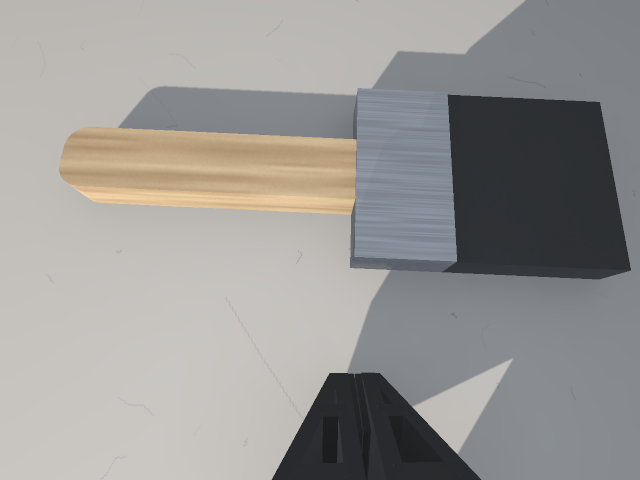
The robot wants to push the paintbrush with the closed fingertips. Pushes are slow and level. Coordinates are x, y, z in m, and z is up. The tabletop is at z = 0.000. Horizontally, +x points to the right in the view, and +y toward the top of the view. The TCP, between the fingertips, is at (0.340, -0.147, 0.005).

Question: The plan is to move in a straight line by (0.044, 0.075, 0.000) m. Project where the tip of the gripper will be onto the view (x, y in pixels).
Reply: (494, 135)

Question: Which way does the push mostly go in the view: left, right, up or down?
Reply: up

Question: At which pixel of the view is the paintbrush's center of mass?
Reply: (385, 179)

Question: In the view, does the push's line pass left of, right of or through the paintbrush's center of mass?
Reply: Right of it

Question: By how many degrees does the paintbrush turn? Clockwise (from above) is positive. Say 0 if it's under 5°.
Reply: -31
